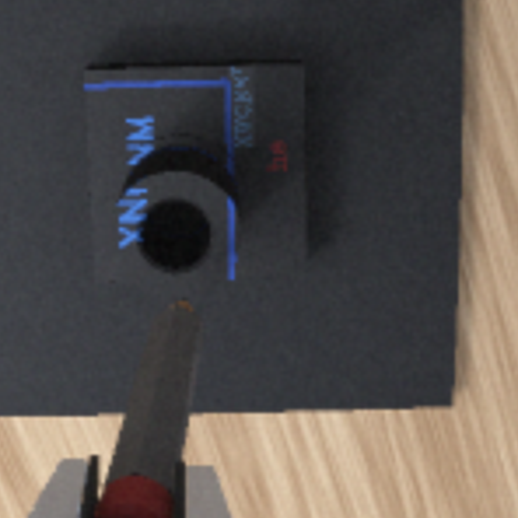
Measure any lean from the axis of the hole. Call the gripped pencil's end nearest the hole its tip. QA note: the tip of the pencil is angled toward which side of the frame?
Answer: Right
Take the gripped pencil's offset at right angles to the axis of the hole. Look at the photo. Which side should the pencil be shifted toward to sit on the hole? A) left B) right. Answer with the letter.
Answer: A
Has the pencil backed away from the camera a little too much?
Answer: Yes
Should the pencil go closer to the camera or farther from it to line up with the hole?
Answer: Closer
